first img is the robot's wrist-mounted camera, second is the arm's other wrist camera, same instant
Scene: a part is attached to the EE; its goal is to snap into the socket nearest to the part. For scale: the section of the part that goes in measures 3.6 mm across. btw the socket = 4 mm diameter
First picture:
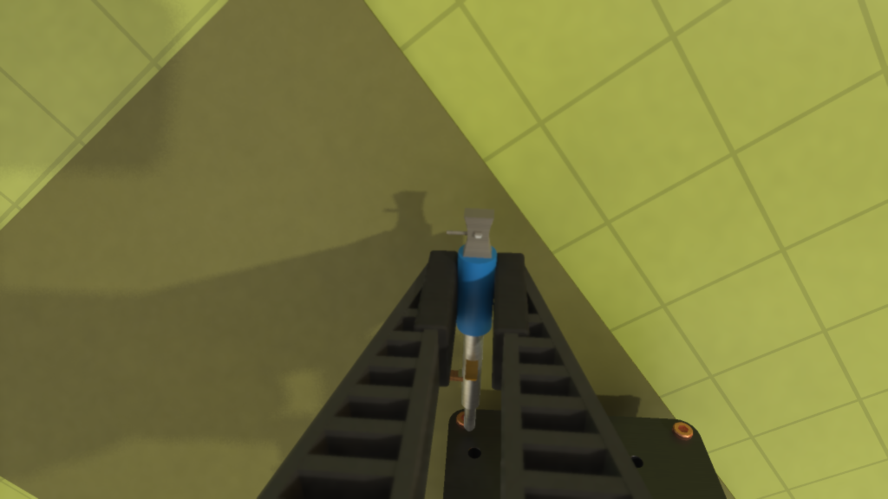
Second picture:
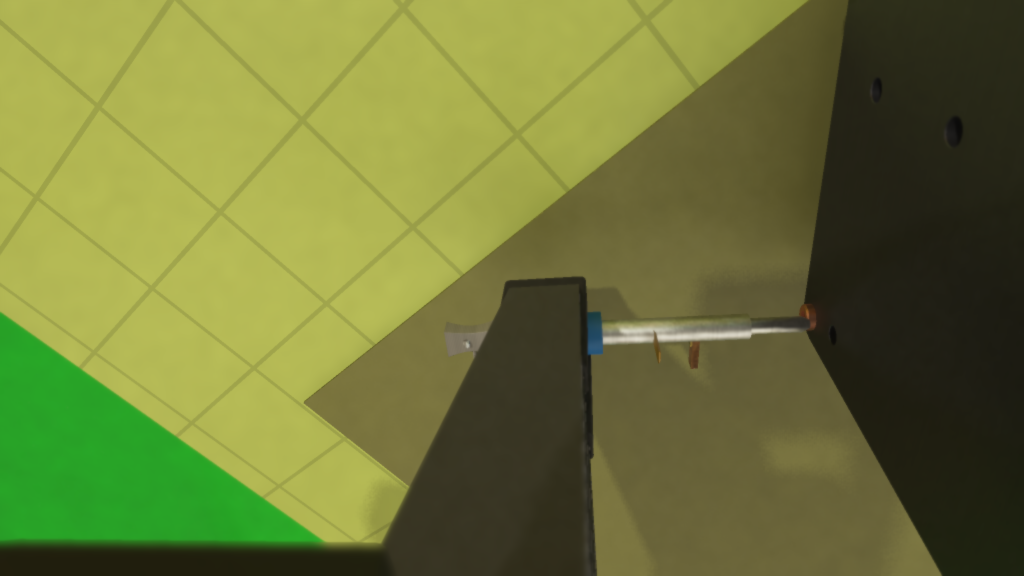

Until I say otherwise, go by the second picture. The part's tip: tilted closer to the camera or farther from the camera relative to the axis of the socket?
Farther
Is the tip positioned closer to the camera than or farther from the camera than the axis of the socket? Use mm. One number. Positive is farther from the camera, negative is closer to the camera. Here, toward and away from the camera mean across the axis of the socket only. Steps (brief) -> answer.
The second picture: tip at [808, 323], socket at [832, 335]
The first picture: tip at [469, 428], socket at [474, 452]
Let g be the gap along the axis, d the offset away from the second picture's camera, and s the offset downward in the second picture
s ≈ -2.6 mm
In the second picture it looks 4.4 mm out along the axis: 0.94 g + 0.33 d = 4.4
In the first picture it looks -1.9 mm across the axis (right is positive): -0.57 d - 0.82 s = -1.9
Solving: g = 2.2 mm, d = 7.1 mm
So: +7.1
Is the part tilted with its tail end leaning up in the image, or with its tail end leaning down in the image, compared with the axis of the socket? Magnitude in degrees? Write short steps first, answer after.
Tip at [808, 323]
50 mm back along its center line: [576, 333]
If it were straight, that would be at [577, 331]
The difference has a component of 2.4 px down in the image
At about 4.41 px/mm, that's 2.4 / 4.41 = 0.5 mm
Its tail end leans asin(0.5 / 50) = 1° that way, so its tip points up in the image
So: 1° down
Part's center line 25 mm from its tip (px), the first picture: [471, 374]
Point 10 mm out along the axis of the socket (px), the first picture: [475, 431]
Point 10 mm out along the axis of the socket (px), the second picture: [781, 336]
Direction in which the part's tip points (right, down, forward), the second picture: [0.99, -0.05, -0.11]
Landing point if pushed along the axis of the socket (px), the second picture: [819, 323]
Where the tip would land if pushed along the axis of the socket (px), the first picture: [469, 433]
